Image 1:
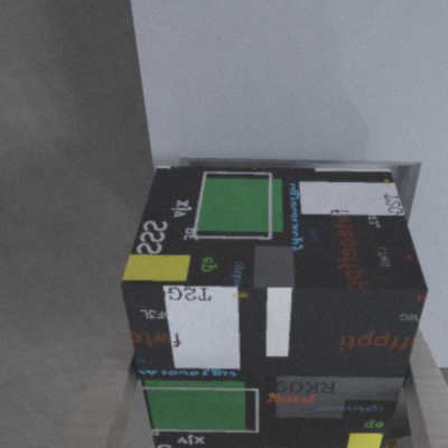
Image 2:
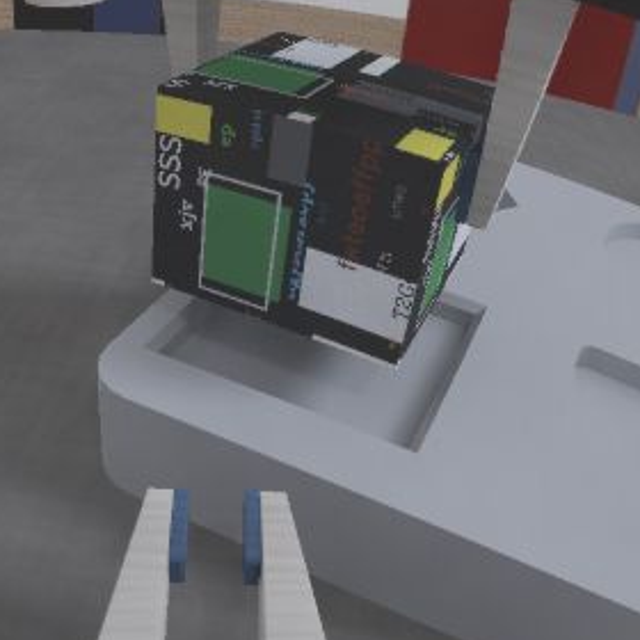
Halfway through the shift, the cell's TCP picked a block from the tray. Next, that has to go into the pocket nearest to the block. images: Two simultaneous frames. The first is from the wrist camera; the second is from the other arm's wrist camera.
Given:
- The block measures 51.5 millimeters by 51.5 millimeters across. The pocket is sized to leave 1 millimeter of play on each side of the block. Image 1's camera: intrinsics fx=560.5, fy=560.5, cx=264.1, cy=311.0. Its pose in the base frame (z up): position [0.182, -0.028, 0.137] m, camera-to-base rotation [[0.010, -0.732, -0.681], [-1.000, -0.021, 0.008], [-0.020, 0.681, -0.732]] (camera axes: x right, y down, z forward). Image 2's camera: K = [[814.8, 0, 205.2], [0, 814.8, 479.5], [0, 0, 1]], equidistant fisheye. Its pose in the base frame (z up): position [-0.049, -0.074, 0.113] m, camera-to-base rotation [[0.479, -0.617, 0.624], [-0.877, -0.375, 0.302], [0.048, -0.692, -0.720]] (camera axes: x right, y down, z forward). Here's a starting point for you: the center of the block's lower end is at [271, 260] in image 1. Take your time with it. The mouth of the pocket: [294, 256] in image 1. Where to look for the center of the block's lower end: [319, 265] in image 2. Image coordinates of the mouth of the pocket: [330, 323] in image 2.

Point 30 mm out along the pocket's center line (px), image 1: [297, 335]
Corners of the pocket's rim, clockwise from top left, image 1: [188, 165], [411, 169], [378, 328], [202, 325]
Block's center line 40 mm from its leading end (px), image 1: [271, 382]
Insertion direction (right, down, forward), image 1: [0.02, -0.68, 0.73]
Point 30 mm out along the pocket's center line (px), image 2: [351, 196]
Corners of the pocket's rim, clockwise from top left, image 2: [156, 345], [269, 236], [477, 307], [410, 442]
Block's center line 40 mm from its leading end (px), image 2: [347, 89]
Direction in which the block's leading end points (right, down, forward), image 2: [-0.06, 0.69, 0.72]
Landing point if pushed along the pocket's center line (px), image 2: [313, 301]
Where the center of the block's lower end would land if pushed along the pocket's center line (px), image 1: [271, 238]

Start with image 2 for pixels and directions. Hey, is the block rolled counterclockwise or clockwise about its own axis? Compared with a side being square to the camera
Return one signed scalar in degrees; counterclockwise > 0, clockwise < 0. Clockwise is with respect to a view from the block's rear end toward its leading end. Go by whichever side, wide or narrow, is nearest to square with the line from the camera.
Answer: -18

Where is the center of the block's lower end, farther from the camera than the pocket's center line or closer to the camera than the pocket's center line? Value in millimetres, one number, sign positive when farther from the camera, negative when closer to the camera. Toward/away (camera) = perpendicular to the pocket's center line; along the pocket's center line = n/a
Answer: 7.3

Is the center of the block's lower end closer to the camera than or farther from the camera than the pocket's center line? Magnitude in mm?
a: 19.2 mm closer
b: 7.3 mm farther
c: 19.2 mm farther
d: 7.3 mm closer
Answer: b

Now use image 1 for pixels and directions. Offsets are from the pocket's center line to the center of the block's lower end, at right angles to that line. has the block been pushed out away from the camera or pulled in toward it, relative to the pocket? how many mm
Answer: pulled in toward the camera, 6.0 mm

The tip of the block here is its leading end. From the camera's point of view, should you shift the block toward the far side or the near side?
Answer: The far side
